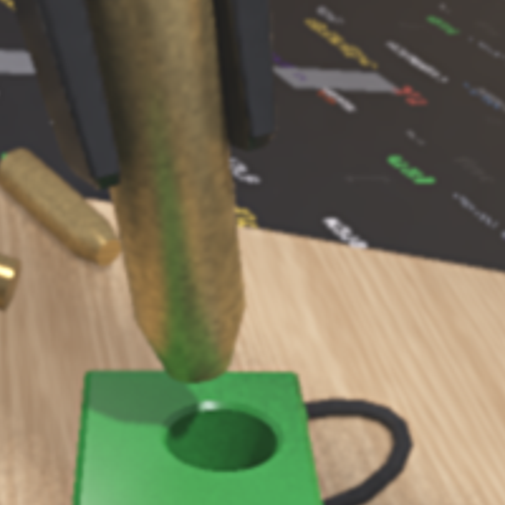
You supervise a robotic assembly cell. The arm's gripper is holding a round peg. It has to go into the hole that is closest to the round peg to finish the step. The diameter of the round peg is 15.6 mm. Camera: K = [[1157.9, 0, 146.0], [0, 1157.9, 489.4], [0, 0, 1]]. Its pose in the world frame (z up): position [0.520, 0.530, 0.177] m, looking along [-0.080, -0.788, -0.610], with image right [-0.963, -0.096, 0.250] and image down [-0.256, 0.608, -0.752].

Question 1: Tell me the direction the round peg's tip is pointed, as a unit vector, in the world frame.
[-0.39, -0.07, -0.92]

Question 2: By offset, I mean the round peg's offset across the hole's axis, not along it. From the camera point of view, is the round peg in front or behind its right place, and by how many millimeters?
Behind, 2.3 mm

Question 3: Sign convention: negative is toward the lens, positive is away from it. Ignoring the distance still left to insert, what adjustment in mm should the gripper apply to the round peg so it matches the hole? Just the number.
-2.3

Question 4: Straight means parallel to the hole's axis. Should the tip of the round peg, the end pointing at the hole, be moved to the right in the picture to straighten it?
No

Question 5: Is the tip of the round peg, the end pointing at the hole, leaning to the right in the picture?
Yes

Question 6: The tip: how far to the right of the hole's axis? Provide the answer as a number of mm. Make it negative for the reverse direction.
-3.9

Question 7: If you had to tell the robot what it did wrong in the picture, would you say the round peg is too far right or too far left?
I'd say it's too far left.

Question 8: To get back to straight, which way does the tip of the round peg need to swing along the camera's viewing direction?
Toward the camera

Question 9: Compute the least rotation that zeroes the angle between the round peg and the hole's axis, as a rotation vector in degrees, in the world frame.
[4, -9, -1]

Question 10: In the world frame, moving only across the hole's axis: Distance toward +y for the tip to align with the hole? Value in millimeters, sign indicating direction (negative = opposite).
2.2

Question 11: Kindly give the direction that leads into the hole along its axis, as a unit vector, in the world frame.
[-0.25, 0.00, -0.97]
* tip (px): (198, 363)
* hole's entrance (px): (221, 435)
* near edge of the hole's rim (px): (220, 468)
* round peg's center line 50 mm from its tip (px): (144, 7)
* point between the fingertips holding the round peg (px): (169, 160)
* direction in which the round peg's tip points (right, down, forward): [0.15, 0.75, 0.65]
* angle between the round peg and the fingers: 15 degrees
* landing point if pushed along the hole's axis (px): (195, 425)
